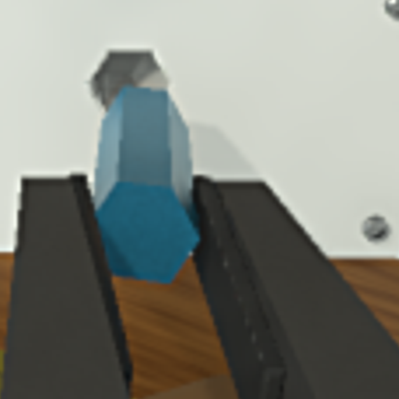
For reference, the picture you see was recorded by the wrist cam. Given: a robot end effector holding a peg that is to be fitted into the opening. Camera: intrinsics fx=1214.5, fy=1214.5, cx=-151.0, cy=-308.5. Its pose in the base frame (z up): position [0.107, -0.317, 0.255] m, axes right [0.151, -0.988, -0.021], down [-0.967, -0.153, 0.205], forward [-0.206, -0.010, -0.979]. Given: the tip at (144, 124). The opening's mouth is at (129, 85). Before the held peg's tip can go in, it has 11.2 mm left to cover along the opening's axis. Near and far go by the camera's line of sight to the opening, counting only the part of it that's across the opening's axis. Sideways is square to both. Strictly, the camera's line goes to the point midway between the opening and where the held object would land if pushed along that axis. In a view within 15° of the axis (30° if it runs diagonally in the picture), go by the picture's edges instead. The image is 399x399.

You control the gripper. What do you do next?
Tilt the peg's tail end 6° right and 18° farther from the camera, pivoting on its tip. Then guide it straight in.

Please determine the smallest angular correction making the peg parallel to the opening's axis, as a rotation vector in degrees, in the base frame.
[15, -12, 0]

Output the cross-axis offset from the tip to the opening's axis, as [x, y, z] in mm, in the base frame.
[0.0, -0.1, 0.0]

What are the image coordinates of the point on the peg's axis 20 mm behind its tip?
(144, 169)

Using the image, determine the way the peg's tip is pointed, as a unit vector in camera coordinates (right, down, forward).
[0.24, 0.05, 0.97]

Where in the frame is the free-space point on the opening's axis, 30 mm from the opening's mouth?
(175, 202)

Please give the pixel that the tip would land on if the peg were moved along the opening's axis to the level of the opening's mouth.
(129, 85)
